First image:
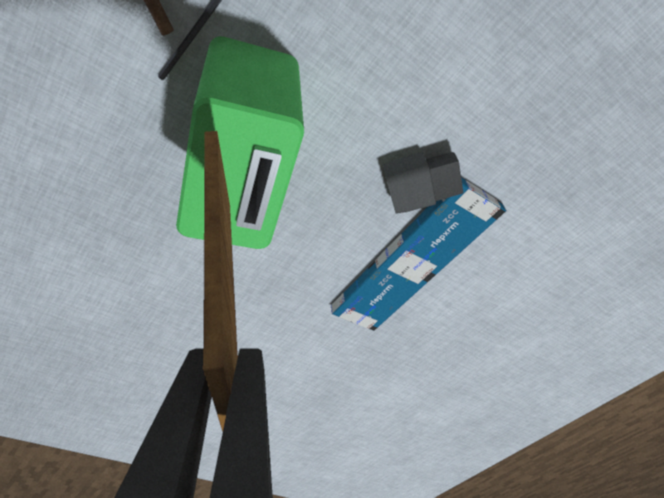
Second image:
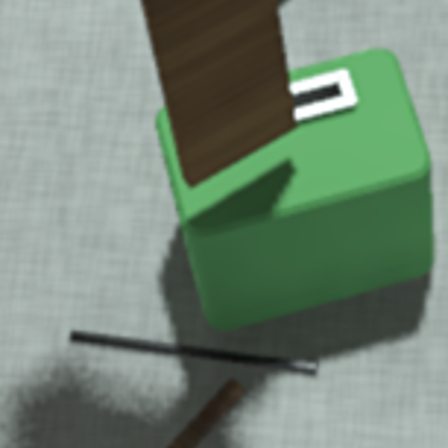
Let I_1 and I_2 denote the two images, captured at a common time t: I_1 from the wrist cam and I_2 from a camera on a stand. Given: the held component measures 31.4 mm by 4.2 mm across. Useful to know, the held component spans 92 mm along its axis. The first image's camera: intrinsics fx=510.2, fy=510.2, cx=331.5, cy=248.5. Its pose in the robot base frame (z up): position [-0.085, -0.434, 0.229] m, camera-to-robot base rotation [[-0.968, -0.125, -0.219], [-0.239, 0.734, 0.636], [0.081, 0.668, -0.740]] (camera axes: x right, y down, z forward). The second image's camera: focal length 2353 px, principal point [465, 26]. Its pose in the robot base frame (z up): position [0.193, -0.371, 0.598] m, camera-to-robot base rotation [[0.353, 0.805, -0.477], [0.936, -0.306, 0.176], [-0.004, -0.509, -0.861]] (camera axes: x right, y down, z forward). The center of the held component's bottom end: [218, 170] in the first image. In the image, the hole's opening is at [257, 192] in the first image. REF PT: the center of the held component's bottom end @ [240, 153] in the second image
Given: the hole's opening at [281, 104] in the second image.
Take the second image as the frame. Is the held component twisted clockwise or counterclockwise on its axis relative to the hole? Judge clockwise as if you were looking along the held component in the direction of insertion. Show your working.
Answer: Across its tip, its midline runs from [186, 184] to [293, 123]
Matched to the hole, that would run from [179, 169] to [301, 137]
So it's rolled about 17° counterclockwise
=> counterclockwise

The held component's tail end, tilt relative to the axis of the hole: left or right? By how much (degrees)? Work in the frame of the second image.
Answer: 0 deg

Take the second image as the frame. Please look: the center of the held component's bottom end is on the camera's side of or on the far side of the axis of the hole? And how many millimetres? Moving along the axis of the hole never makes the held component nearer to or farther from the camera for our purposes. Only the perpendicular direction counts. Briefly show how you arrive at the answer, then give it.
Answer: The second image: tip at [240, 153], hole at [281, 104]
The first image: tip at [218, 170], hole at [257, 192]
Let g be the gap along the axis, d the offset away from the second image's camera, and s the offset to the right in the second image
s ≈ -12.3 mm
In the second image it looks -10.5 mm out along the axis: 0.49 g + 0.87 d + 0.02 s = -10.5
In the first image it looks -14.1 mm across the axis (right is positive): 0.96 d - 0.28 s = -14.1
Solving: g = 11.5 mm, d = -18.3 mm
=> 18.3 mm to the camera's side

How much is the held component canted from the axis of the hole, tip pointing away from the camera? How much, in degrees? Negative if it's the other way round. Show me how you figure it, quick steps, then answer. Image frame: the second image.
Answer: If it were straight, the held component would be seen about 28° from end-on
It's seen about 34° from end-on
Its tail end leans 34 - 28 = 6° away from the camera, so its tip points towards the camera
=> -6
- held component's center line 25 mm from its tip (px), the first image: [219, 215]
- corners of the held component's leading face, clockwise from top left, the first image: [204, 131], [217, 130], [230, 204], [218, 205]
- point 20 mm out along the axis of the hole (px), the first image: [256, 224]
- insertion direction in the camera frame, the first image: [-0.08, -0.67, 0.74]
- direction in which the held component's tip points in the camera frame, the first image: [-0.17, -0.68, 0.71]
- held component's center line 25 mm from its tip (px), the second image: [229, 97]
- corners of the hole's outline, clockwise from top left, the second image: [219, 113], [338, 80], [344, 96], [223, 129]
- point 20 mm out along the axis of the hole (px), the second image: [275, 66]
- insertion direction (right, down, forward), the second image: [0.00, 0.51, 0.86]
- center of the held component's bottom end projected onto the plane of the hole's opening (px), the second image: [244, 174]
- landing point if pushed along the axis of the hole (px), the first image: [220, 152]

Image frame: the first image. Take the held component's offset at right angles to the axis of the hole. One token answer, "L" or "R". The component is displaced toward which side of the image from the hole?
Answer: L

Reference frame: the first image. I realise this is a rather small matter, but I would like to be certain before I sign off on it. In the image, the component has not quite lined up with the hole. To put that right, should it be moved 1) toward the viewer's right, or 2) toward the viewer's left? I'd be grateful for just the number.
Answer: 1

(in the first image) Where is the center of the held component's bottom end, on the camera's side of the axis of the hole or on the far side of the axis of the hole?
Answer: camera's side

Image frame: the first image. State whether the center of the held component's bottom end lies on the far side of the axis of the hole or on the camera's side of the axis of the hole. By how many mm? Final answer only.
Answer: 15.9 mm to the camera's side
